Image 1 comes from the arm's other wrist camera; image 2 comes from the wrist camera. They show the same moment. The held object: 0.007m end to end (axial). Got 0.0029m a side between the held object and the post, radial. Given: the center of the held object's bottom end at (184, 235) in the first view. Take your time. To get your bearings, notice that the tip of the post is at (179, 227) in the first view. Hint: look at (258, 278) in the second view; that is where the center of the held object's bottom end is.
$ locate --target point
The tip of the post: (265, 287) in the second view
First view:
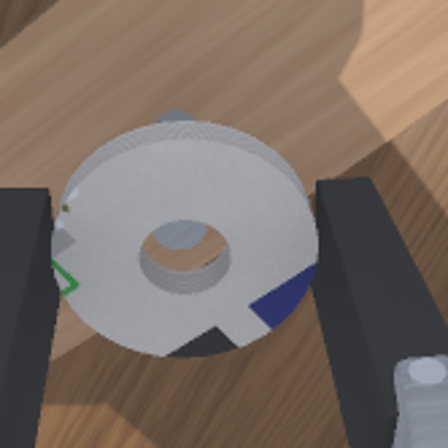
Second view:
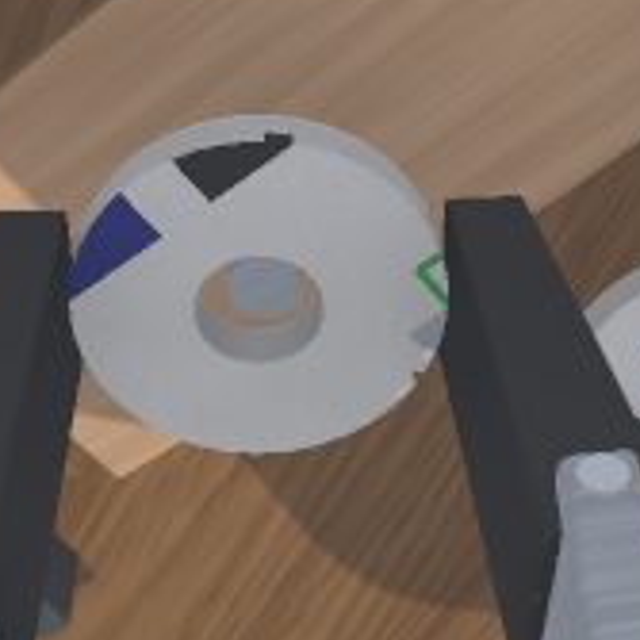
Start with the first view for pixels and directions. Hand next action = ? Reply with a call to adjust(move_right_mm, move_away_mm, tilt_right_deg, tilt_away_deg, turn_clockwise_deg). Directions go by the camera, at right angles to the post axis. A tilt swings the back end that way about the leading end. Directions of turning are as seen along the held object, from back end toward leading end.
adjust(-0.9, -1.5, 0, 0, 0)
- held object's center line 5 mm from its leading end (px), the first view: (184, 251)
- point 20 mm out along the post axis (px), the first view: (180, 297)
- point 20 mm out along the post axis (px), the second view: (269, 388)
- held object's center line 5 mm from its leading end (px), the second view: (258, 301)
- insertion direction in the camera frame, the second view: [-0.02, -0.39, 0.92]
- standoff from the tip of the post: 0 mm
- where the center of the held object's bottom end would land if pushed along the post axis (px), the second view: (258, 277)
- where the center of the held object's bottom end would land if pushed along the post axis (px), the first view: (184, 234)
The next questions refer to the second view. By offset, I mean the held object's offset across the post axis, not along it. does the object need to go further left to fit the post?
no
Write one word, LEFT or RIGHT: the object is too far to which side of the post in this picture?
LEFT
